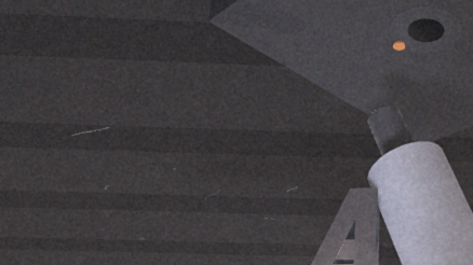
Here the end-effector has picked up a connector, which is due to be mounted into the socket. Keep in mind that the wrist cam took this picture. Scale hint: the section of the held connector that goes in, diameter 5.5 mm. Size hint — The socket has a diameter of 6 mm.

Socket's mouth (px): [425, 30]
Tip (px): [382, 113]
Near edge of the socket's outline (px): [426, 18]
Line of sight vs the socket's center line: 52°
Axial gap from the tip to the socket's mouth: 12.6 mm
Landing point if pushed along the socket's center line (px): [384, 48]
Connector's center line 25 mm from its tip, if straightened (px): [377, 259]
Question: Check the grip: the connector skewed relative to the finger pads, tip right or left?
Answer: Left
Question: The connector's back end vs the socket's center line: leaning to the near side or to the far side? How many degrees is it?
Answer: Near side, 6°
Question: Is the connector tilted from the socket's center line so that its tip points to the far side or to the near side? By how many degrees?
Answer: Far side, 6°
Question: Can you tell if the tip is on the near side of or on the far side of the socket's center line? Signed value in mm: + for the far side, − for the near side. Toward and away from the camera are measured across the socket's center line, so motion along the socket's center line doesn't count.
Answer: 5.1
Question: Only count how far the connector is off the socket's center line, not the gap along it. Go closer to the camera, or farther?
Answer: Closer.
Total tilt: 22°
